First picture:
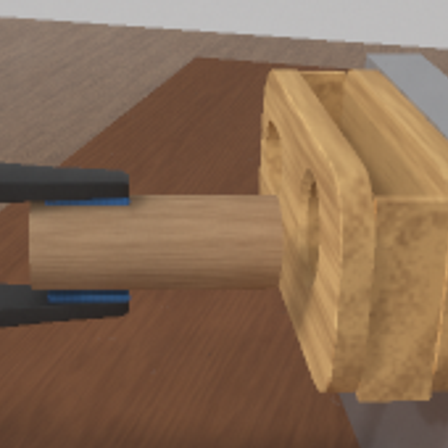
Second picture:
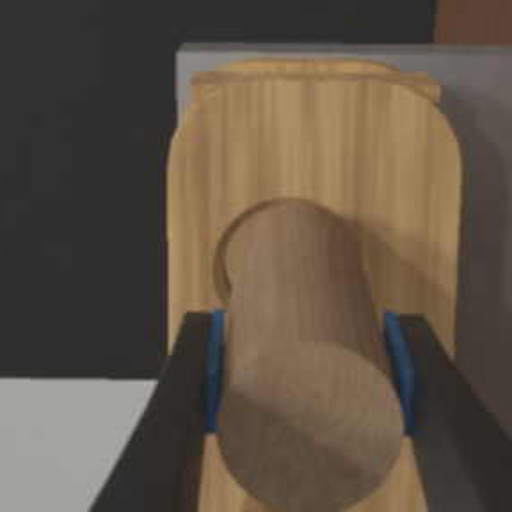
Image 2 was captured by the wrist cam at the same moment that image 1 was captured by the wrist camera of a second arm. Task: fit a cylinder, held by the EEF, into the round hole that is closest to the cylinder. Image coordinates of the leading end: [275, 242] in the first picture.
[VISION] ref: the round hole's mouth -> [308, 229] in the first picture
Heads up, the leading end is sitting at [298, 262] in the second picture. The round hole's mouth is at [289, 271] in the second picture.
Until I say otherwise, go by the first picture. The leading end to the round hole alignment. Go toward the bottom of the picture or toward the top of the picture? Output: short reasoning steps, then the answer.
Leading end at [275, 242], round hole at [308, 229]
Gap along the axis ≈ 8.7 mm
Pushed straight in, it lands at [311, 241]
Its miss has a component of 12.6 px toward the bottom of the picture
Scale that way ≈ 4.18 px/mm
Offset = 12.6 / 4.18 = 3.0 mm
=> up
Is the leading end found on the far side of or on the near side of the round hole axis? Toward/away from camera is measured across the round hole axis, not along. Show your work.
The first picture: leading end at [275, 242], round hole at [308, 229]
The second picture: leading end at [298, 262], round hole at [289, 271]
Let g be the gap along the axis, d the offset away from the first picture's camera, and s the offset downward in the first picture
s ≈ 3.0 mm
In the first picture it looks 7.8 mm out along the axis: 0.98 g + 0.18 d = 7.8
In the second picture it looks -1.4 mm out along the axis: 0.35 g + 0.9 d - 0.27 s = -1.4
Solving: g = 8.7 mm, d = -4.0 mm
=> near side
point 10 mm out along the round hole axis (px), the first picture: [267, 229]
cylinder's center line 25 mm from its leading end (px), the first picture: [169, 242]
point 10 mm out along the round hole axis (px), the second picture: [290, 291]
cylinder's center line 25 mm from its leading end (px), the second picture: [302, 319]
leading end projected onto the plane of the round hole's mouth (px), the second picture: [296, 246]
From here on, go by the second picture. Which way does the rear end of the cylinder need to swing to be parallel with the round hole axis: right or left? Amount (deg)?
1° right
